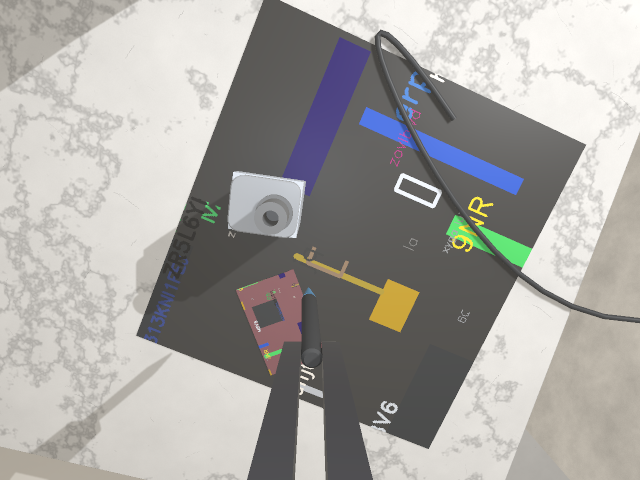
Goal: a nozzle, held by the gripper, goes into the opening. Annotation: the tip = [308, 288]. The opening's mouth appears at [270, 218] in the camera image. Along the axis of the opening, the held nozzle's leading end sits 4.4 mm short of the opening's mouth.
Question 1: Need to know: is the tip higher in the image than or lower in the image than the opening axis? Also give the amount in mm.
38 mm lower
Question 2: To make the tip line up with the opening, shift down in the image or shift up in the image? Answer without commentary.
up
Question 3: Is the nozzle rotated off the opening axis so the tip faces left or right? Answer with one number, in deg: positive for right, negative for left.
-2
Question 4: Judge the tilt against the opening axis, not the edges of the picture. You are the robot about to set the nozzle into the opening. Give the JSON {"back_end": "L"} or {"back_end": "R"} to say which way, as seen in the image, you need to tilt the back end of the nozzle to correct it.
{"back_end": "L"}
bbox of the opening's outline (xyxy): [262, 210, 278, 226]
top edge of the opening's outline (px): [270, 210]
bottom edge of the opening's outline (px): [270, 226]
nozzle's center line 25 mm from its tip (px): [309, 306]
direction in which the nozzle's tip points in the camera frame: [-0.04, -0.21, 0.98]
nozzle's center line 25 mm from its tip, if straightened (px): [307, 306]
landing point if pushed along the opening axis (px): [308, 286]
